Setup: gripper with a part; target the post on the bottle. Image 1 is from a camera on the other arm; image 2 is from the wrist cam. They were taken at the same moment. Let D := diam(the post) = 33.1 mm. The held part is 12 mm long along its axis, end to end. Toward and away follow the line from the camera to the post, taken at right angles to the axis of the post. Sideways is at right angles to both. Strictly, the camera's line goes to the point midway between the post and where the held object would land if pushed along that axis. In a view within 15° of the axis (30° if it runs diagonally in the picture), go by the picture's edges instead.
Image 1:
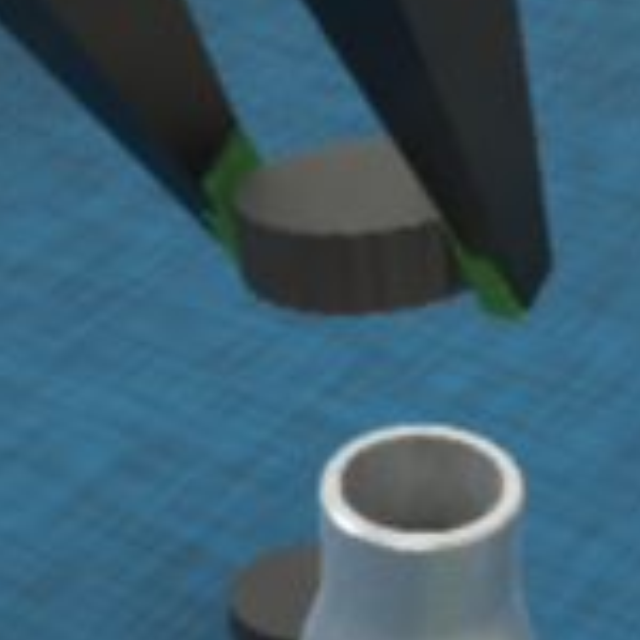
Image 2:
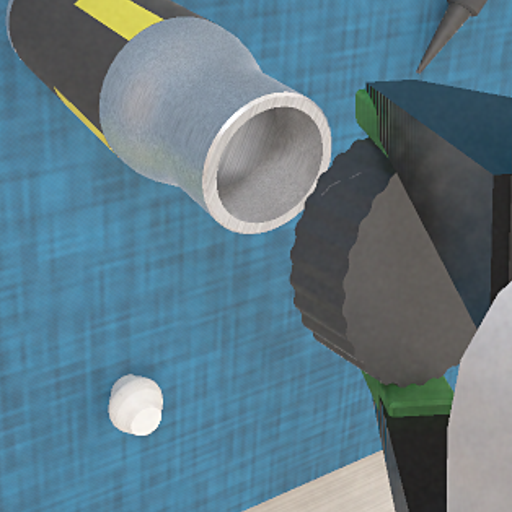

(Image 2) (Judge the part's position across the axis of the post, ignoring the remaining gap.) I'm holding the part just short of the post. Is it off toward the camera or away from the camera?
It's off toward the camera.

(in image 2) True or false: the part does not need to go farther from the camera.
False

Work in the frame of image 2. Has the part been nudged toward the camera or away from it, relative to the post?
Toward it

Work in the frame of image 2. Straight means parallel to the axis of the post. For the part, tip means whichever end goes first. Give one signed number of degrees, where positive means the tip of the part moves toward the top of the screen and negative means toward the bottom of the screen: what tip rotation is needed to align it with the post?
9
